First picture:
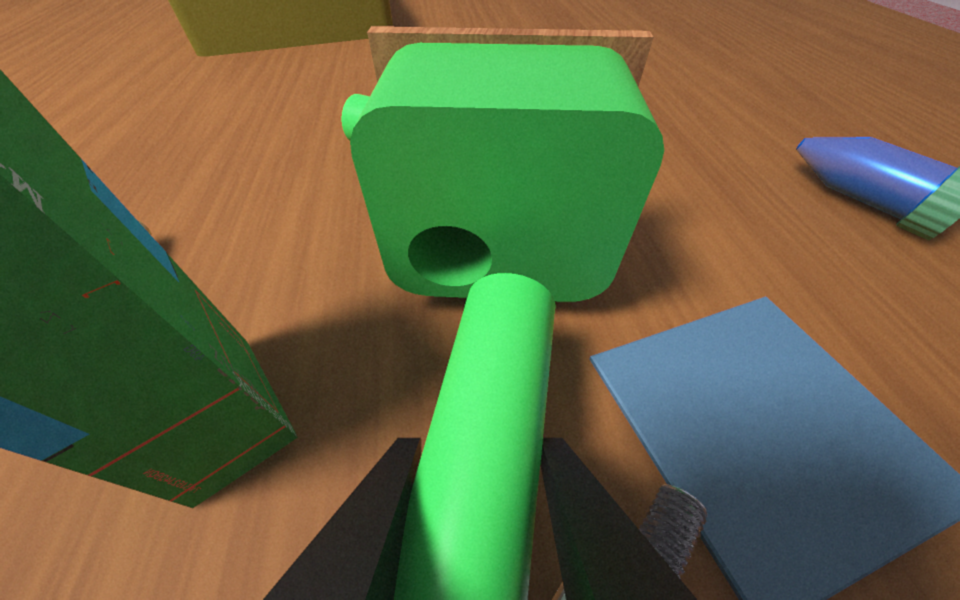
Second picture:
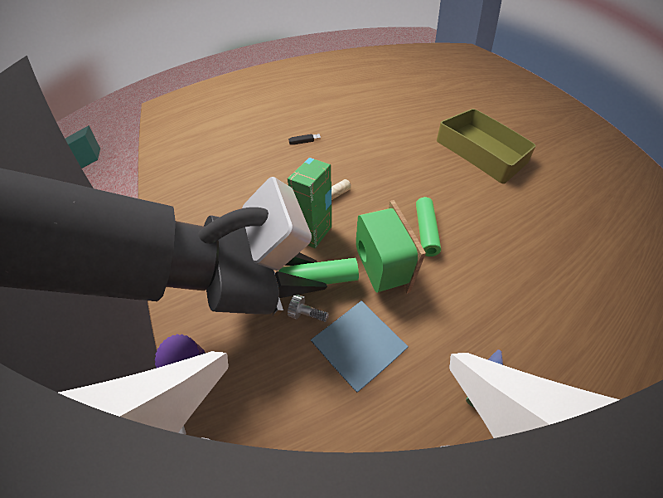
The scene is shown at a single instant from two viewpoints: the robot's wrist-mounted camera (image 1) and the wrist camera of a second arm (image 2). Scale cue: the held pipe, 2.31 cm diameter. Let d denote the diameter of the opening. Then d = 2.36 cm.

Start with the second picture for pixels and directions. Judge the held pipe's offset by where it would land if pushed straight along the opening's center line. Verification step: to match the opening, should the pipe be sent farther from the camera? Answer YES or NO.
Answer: YES
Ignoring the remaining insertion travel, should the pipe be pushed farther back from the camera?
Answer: Yes.
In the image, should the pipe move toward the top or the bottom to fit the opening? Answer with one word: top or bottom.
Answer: top
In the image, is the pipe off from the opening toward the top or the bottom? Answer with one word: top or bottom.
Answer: bottom
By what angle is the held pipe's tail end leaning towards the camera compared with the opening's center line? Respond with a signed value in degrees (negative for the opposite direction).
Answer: -4
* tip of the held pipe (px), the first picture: [511, 303]
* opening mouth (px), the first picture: [449, 258]
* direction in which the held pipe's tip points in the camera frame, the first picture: [0.20, -0.76, 0.62]
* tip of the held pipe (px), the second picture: [356, 269]
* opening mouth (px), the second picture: [362, 251]
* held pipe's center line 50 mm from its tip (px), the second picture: [307, 275]
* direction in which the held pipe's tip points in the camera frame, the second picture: [0.99, -0.12, 0.08]
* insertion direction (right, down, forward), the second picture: [0.96, -0.24, 0.17]
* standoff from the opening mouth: 13 mm
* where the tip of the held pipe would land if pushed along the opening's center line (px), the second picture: [367, 266]
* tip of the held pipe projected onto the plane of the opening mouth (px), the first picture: [511, 269]
